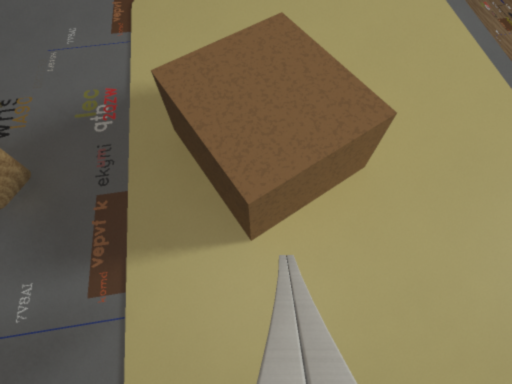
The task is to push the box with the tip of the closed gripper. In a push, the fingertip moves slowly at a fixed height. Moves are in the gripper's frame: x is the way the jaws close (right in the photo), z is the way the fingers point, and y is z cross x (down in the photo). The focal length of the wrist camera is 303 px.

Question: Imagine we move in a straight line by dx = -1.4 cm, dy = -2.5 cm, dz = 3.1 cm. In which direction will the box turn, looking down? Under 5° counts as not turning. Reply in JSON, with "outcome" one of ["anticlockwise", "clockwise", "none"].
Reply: {"outcome": "clockwise"}

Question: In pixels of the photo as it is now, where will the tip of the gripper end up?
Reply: (247, 166)

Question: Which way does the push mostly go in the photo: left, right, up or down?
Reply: up

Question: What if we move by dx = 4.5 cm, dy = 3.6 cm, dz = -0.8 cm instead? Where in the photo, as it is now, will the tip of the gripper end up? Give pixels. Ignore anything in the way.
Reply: (399, 348)

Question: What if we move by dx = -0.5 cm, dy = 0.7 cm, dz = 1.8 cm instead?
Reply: (269, 248)

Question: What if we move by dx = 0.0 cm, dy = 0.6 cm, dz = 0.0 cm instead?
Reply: (285, 274)

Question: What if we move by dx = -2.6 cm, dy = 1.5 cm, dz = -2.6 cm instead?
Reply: (206, 355)
